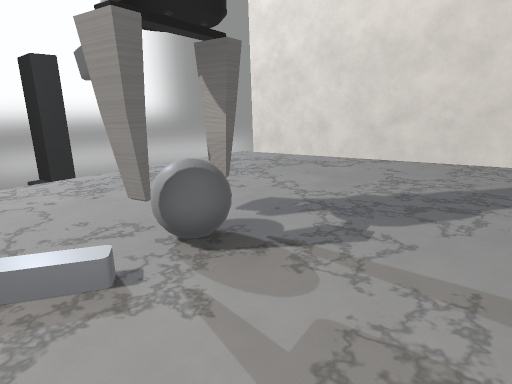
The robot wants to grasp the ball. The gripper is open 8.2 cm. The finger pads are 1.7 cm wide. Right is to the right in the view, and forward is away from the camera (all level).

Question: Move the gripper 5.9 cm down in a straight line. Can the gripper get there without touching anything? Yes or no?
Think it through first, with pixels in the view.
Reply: Path of the gripper's tip: [185, 187] to [191, 259]
Height above the table: 3.8 cm to -2.1 cm
After 3.8 cm, a finger hits the table at [216, 218].
Answer: No
